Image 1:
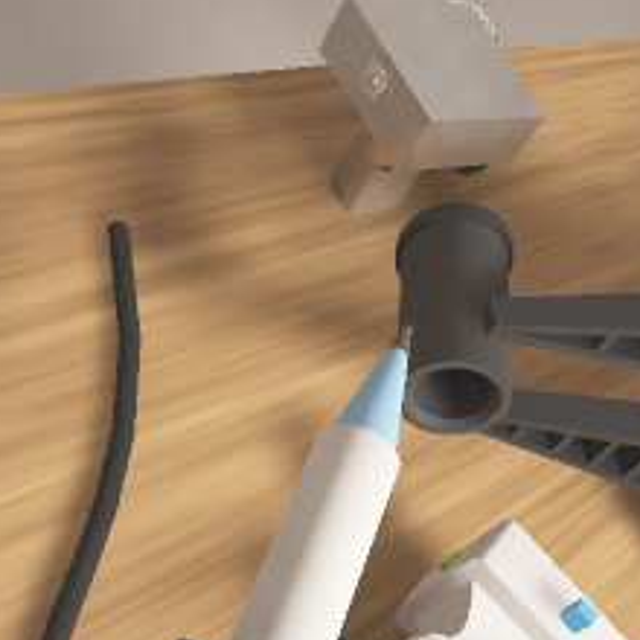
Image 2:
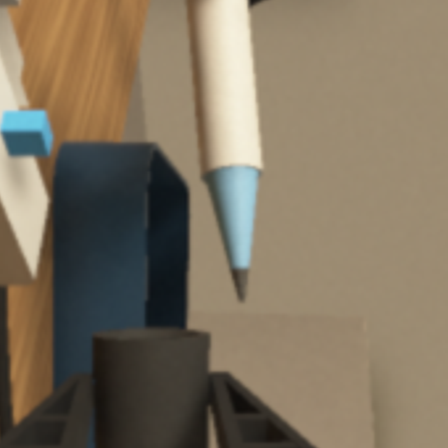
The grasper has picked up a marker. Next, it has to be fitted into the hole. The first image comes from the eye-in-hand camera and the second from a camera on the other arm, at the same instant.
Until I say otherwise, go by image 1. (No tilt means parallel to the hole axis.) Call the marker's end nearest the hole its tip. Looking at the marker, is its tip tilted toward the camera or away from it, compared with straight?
away
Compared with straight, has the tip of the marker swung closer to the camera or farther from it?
farther
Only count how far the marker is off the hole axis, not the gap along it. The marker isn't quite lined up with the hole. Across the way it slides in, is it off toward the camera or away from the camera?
toward
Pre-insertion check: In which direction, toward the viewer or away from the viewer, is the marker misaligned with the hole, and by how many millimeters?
Toward the viewer, 30.8 mm
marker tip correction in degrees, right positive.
-15
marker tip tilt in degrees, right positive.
15
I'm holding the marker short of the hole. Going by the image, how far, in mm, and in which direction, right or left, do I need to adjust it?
10.0 mm, right
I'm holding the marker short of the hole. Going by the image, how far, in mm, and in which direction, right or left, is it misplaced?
10.0 mm, left
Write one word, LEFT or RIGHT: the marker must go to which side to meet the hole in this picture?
RIGHT
